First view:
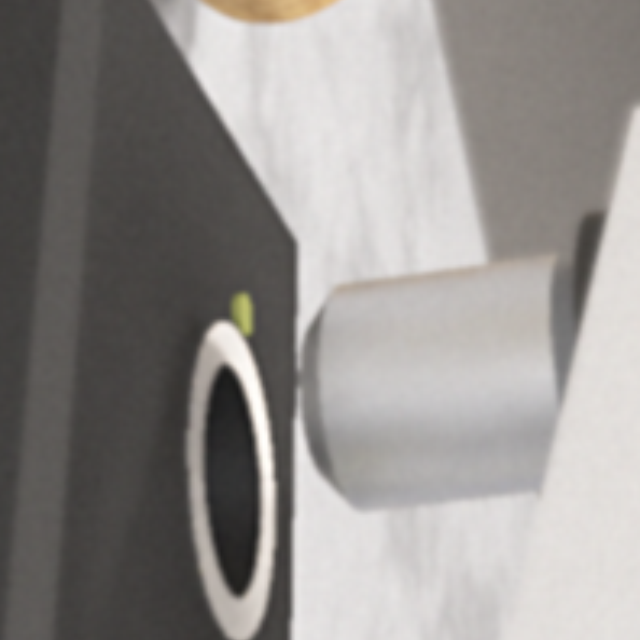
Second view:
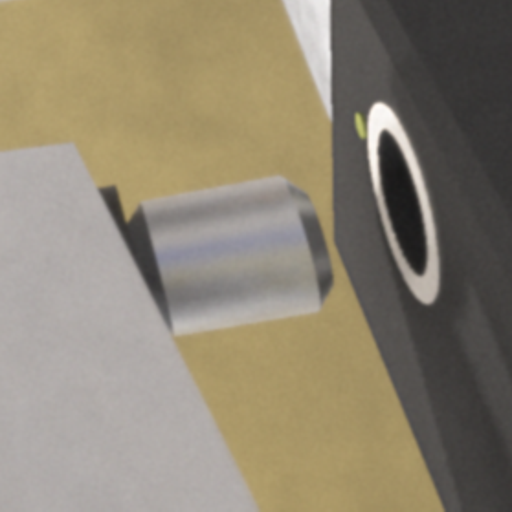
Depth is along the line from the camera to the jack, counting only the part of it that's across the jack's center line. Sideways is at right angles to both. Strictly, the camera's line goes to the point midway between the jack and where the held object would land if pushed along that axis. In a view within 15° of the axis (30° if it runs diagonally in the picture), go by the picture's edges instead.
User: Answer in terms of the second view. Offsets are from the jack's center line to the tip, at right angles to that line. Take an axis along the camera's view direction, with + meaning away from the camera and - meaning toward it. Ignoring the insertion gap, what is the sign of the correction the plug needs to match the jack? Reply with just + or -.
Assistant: -
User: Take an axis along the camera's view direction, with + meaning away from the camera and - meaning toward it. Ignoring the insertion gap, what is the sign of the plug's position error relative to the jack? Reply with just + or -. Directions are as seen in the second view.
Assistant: +
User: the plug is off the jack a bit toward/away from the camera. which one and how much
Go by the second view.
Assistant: away, 4.4 mm
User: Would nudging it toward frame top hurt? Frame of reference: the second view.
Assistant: No
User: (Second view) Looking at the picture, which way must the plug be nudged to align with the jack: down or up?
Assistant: Up
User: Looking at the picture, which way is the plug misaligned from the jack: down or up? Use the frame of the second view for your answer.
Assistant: Down
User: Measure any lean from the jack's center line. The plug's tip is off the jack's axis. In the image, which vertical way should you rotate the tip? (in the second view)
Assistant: Down
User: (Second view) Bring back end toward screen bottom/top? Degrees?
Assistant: Toward screen top, 3°
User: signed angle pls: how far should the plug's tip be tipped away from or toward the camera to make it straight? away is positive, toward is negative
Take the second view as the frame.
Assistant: +2°
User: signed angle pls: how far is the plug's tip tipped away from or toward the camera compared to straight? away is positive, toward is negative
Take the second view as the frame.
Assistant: -2°
